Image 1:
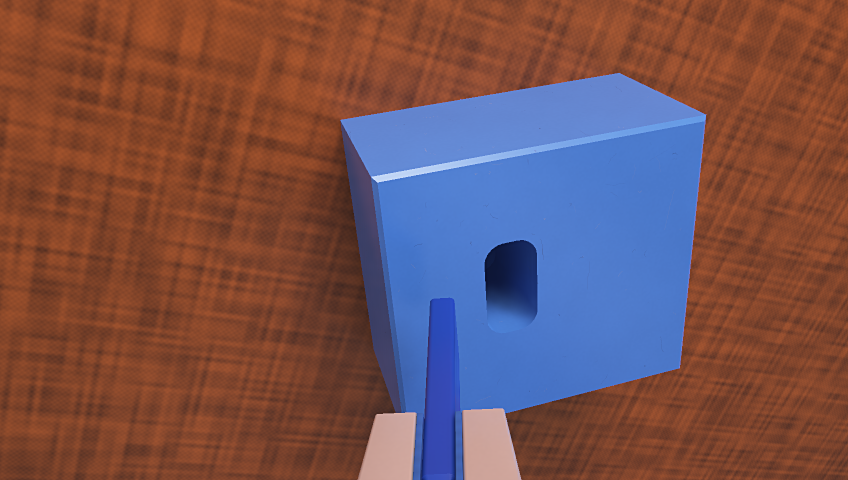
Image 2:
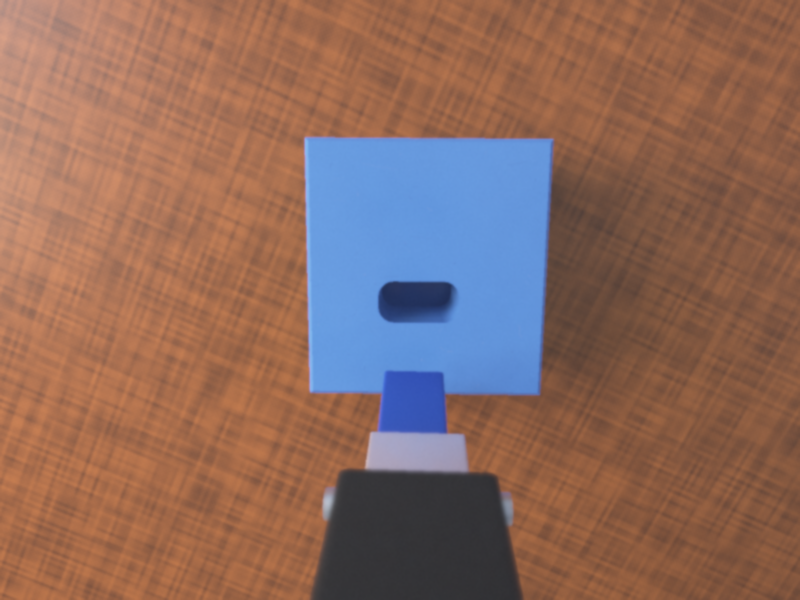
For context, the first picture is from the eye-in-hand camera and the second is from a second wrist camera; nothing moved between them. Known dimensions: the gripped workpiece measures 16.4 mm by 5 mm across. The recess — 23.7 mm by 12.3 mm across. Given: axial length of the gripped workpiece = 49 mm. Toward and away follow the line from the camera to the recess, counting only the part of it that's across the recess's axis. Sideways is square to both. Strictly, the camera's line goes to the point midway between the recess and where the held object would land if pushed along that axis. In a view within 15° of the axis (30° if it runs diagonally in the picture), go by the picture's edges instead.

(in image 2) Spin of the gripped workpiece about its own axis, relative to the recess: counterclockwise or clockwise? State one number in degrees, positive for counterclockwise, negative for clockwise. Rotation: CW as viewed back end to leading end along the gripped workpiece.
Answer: 0
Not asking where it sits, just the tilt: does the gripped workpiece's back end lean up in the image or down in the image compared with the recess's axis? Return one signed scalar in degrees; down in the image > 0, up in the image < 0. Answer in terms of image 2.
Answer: 17
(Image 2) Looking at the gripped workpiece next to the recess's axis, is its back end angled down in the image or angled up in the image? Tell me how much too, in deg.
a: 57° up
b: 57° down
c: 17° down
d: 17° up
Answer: c
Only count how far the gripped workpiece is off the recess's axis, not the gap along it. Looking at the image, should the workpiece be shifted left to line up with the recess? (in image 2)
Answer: No
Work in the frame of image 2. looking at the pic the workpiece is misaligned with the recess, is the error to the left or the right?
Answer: to the left
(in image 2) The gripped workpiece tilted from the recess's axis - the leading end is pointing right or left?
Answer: Right
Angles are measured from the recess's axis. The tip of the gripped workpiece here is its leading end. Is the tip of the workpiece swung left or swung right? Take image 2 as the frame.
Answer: It's swung right.
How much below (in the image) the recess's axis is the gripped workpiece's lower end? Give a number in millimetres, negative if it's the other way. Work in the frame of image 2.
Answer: 19.0
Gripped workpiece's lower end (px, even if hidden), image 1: (444, 329)
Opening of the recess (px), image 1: (511, 288)
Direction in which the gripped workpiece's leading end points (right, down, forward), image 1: [0.04, -0.45, 0.89]
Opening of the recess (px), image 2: (418, 302)
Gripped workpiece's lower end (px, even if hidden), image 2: (413, 376)
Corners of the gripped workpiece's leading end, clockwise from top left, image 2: (388, 371), (440, 372), (439, 381), (388, 380)
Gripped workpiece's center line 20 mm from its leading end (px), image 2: (412, 423)
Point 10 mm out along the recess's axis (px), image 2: (419, 308)
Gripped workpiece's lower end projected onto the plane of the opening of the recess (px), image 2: (413, 365)
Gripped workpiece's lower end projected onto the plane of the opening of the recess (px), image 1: (430, 301)
